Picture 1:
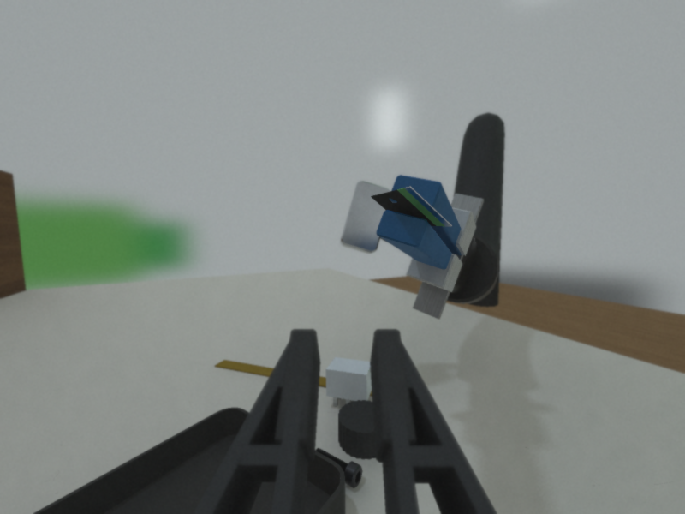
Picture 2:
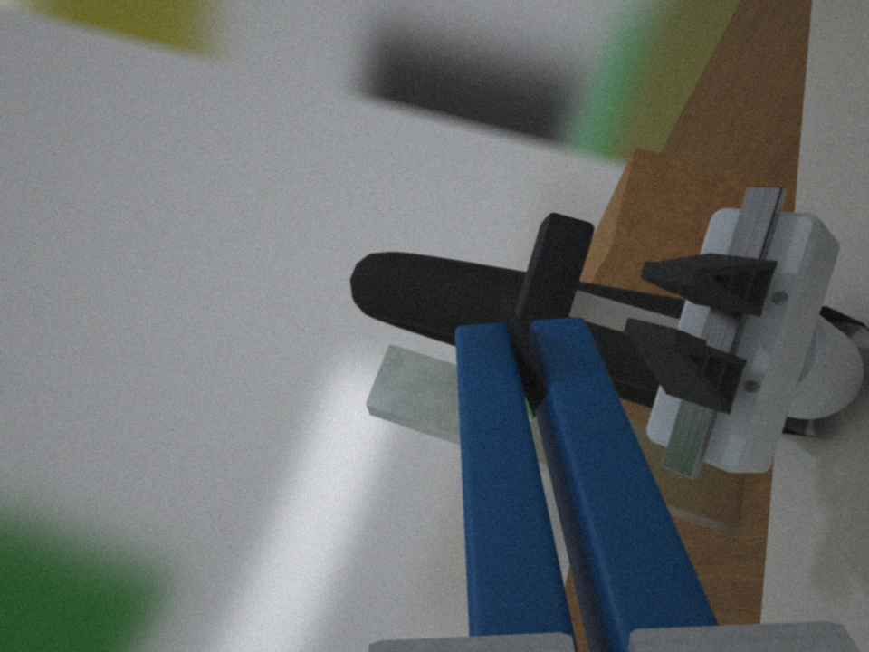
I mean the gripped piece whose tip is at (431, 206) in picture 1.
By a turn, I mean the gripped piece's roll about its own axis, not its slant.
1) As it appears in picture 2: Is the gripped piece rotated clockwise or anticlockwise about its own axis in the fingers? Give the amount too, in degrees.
16 degrees anticlockwise
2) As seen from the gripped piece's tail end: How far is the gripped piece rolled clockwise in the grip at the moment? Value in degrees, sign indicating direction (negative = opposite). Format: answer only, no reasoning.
-16
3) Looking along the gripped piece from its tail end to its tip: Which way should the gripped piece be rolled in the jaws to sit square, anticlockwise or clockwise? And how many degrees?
16 degrees clockwise
